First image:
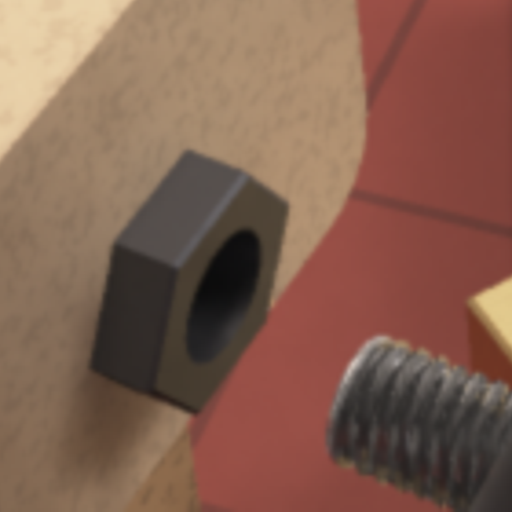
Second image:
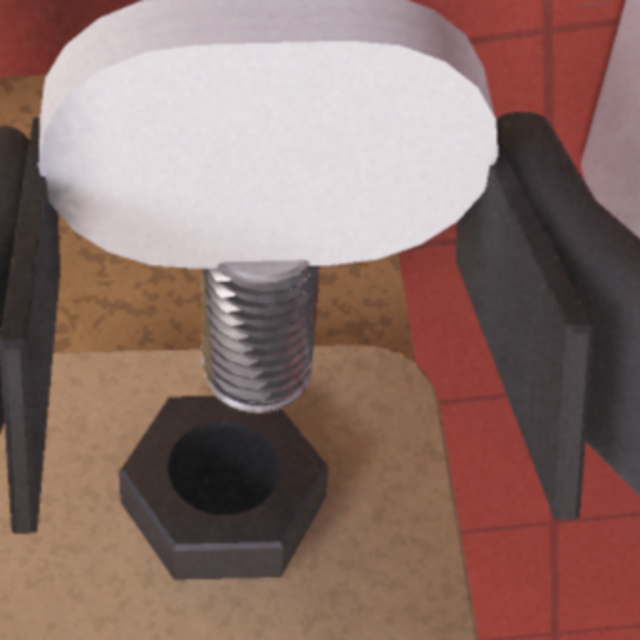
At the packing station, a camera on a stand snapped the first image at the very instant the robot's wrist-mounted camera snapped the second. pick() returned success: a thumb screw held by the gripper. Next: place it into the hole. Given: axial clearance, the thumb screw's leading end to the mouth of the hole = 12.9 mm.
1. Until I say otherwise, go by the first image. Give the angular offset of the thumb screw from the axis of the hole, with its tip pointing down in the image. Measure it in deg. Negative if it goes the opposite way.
0

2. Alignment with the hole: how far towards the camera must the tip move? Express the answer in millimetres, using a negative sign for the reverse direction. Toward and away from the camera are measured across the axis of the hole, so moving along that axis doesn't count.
-0.4

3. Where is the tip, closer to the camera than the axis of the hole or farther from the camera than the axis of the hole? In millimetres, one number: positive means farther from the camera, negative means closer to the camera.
-0.4

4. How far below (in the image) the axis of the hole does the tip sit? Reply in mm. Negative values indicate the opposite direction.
+3.2

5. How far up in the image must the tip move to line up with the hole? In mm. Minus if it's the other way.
+3.2
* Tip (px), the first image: (357, 398)
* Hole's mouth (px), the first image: (224, 296)
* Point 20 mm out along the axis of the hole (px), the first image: (462, 391)
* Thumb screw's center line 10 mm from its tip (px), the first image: (479, 447)
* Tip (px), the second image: (256, 370)
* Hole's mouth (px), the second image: (223, 467)
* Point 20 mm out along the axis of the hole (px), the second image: (225, 333)
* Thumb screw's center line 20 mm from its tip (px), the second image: (262, 219)
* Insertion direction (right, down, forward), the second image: [0.02, 0.71, 0.70]
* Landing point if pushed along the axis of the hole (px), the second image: (253, 453)
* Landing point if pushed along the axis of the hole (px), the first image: (204, 336)

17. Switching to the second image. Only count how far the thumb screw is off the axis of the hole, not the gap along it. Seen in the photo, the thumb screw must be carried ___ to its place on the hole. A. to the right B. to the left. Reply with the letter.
B
